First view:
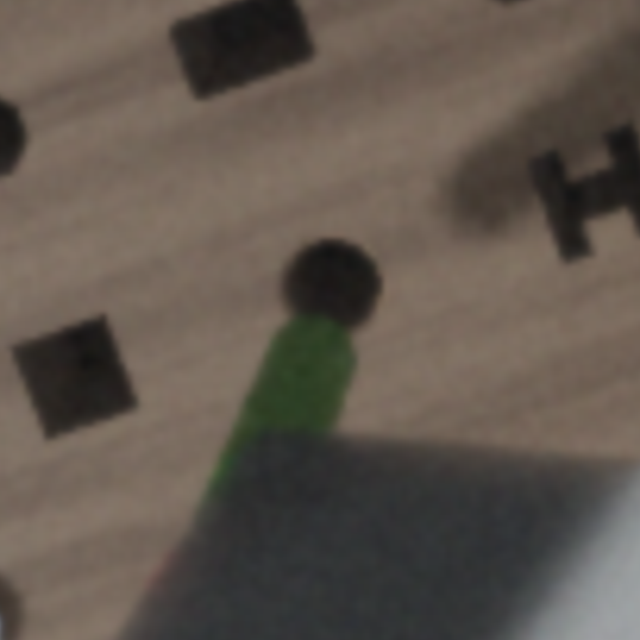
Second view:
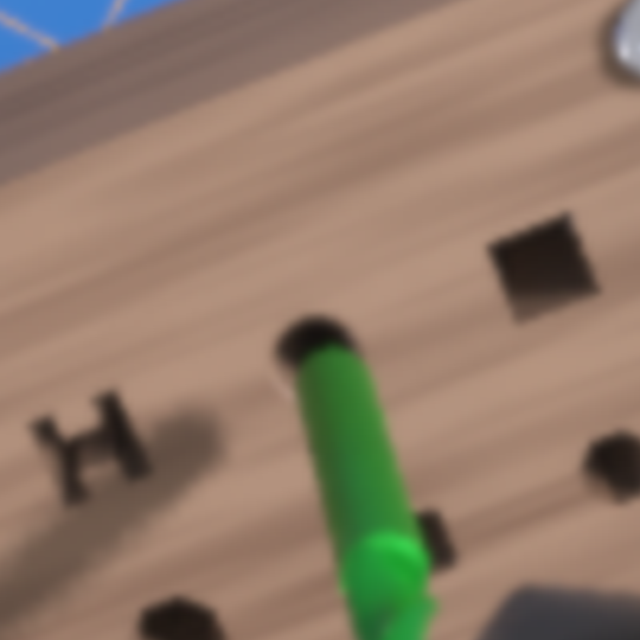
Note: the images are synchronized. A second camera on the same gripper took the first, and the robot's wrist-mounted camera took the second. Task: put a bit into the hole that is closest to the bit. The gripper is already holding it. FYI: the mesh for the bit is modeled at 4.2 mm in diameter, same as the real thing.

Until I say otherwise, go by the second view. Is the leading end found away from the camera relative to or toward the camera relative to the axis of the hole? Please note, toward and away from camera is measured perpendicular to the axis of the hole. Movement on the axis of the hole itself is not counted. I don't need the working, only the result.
toward
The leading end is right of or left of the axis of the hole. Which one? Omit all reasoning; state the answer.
right
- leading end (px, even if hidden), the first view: (312, 357)
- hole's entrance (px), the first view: (333, 287)
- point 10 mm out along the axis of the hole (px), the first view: (320, 334)
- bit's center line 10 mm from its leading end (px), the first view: (292, 408)
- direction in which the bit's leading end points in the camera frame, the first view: [0.12, -0.31, 0.94]
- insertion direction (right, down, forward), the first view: [0.10, -0.32, 0.94]
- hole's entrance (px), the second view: (315, 359)
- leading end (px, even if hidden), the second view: (333, 384)
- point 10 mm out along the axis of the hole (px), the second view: (327, 420)
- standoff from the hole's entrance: 8.6 mm
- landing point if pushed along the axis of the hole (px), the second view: (323, 333)
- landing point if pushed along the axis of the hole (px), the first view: (323, 316)
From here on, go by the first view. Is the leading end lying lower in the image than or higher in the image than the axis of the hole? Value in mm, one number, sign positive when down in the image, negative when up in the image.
1.5
